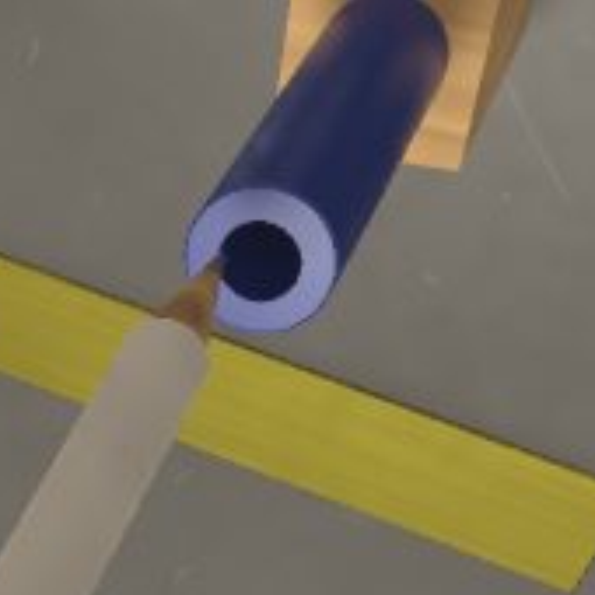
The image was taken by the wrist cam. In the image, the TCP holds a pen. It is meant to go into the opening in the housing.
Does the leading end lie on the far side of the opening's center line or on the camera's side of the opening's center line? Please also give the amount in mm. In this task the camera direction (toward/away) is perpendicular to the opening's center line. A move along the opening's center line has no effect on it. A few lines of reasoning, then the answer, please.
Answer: Leading end at (221, 256), opening at (259, 262)
Gap along the axis ≈ 7.8 mm
Pushed straight in, it lands at (242, 224)
Its miss has a component of 23.8 px towards the camera
Scale that way ≈ 8.79 px/mm
Offset = 23.8 / 8.79 = 2.7 mm
=> camera's side, 2.7 mm
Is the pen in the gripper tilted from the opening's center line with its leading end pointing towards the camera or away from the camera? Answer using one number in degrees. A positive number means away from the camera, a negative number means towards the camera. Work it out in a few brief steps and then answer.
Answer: If it were straight, the pen would be seen about 29° from end-on
It's seen about 36° from end-on
Its tail end leans 36 - 29 = 7° away from the camera, so its leading end points towards the camera
=> -7
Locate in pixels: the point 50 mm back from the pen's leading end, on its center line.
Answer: (48, 569)
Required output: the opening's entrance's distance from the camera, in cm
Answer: 19.3 cm
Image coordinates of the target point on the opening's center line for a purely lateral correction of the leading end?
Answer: (239, 295)
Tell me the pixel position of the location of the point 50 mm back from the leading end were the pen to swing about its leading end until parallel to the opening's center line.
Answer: (56, 516)
